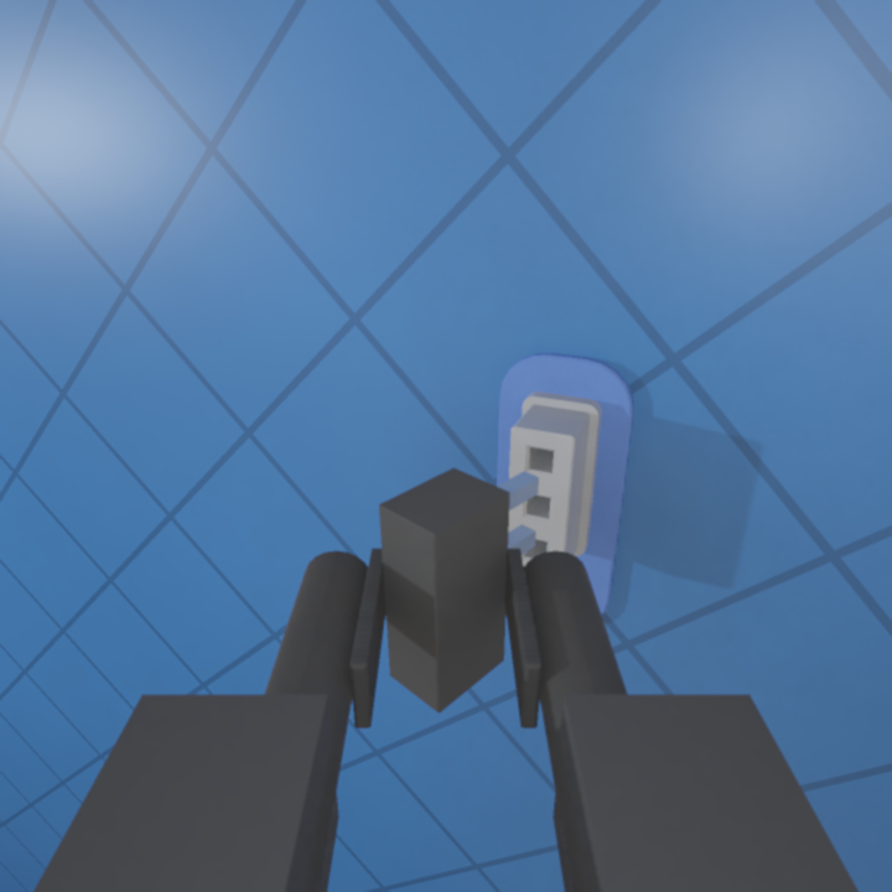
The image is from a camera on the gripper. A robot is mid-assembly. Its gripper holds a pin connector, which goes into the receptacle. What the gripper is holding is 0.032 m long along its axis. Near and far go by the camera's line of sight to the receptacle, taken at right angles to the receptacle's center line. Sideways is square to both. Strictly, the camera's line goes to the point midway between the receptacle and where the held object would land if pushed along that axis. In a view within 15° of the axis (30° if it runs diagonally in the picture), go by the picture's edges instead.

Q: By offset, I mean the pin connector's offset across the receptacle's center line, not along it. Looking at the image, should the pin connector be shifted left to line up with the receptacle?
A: Yes
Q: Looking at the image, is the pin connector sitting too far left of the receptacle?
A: No
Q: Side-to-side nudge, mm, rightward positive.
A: -1.4 mm
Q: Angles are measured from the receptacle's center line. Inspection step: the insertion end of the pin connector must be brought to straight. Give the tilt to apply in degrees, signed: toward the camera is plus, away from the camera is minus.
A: -9°
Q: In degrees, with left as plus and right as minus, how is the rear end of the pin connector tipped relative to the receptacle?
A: +19°
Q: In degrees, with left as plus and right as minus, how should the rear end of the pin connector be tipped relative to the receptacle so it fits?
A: -19°
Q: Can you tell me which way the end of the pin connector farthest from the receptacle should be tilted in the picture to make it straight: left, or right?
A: Right
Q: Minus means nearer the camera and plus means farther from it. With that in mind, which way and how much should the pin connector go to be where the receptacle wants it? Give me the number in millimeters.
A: +7.8 mm
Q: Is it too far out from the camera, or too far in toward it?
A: Too far in toward the camera, 7.8 mm.
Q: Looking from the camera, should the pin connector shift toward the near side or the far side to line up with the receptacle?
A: Far side
